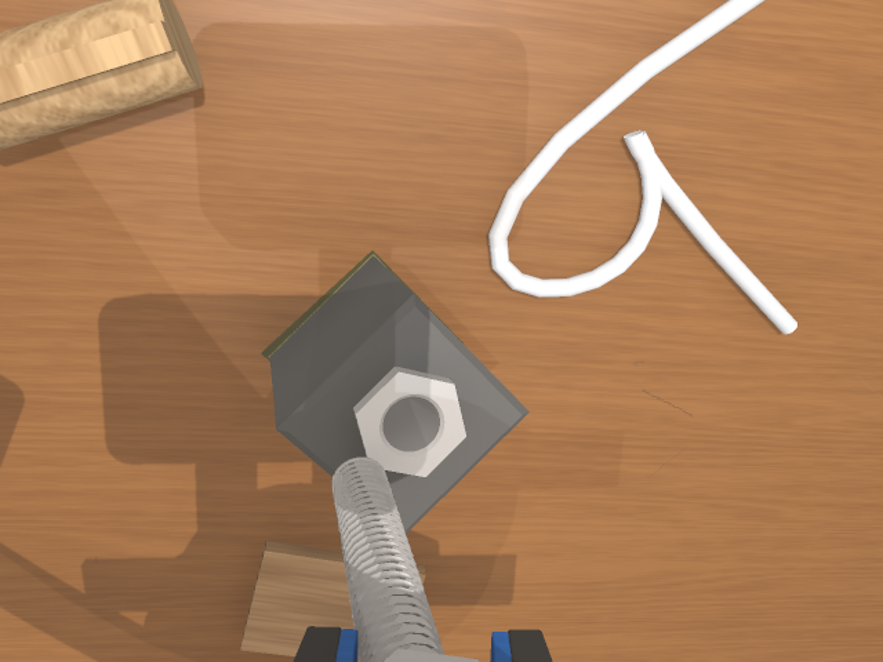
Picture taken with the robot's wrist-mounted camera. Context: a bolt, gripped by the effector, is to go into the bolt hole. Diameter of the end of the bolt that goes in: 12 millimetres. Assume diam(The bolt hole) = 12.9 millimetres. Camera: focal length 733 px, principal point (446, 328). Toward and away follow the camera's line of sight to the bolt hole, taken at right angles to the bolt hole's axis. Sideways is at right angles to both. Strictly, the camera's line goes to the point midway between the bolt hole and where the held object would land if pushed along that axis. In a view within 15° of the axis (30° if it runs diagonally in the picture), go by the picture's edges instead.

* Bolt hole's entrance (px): (412, 425)
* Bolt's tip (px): (359, 481)
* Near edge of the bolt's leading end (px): (349, 458)
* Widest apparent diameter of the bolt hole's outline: 59 px
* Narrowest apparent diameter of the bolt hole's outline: 53 px
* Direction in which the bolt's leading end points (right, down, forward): [-0.22, -0.26, 0.94]
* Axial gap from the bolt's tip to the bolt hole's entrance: 3.9 mm
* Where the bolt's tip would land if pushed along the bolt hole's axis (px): (357, 473)
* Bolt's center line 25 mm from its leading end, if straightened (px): (378, 541)

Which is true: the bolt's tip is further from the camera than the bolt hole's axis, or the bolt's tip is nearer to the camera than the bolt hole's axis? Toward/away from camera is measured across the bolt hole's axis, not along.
Further

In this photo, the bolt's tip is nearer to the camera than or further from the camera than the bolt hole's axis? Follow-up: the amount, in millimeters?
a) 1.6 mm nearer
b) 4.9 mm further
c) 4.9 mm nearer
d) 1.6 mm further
b

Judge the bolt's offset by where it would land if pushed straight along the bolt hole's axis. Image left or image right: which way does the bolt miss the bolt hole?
Image left

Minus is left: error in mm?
-15.0 mm

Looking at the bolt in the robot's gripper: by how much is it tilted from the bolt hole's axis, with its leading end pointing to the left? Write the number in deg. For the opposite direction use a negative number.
-2

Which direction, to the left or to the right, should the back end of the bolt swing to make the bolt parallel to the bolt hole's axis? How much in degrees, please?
2° right
